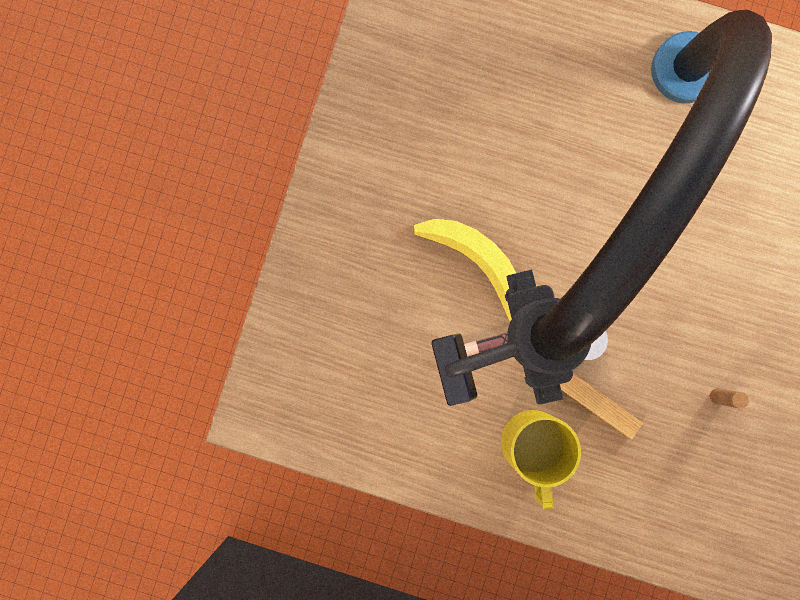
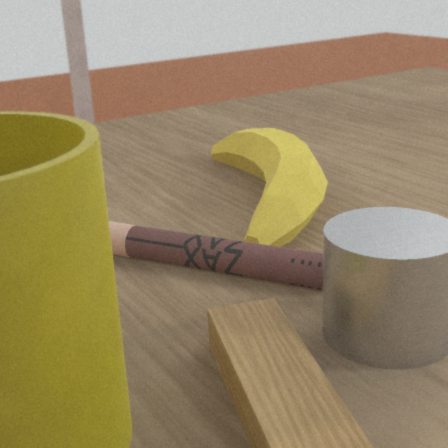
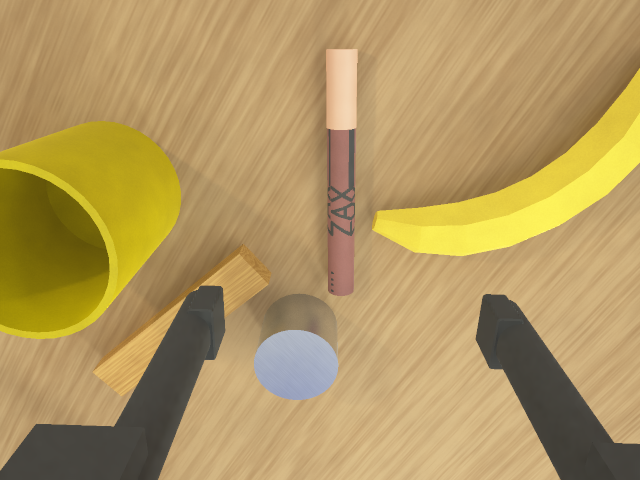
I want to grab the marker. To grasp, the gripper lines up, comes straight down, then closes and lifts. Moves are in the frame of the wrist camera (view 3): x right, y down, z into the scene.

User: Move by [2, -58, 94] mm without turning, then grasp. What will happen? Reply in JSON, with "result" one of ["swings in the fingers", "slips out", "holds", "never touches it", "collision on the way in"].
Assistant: {"result": "never touches it"}

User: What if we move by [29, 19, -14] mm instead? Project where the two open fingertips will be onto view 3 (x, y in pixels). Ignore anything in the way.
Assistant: [307, 377] and [584, 386]

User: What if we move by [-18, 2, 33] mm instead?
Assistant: [194, 303] and [407, 310]

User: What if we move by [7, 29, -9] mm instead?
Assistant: [241, 402] and [509, 411]
